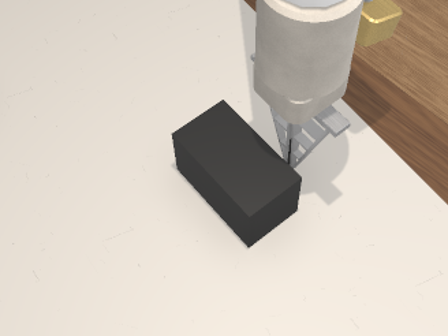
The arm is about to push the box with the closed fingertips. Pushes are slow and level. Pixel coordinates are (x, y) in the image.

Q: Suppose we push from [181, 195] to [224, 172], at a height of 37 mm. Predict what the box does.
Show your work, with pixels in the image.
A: In the image, it goes mostly right.
The center of mass is at [235, 173]. Projected to the push's height, it's at [235, 166].
The push's line passes through the center of mass.
Pushing right, through the center of mass, slides it with almost no turn.
Answer: It slides along with almost no turn.
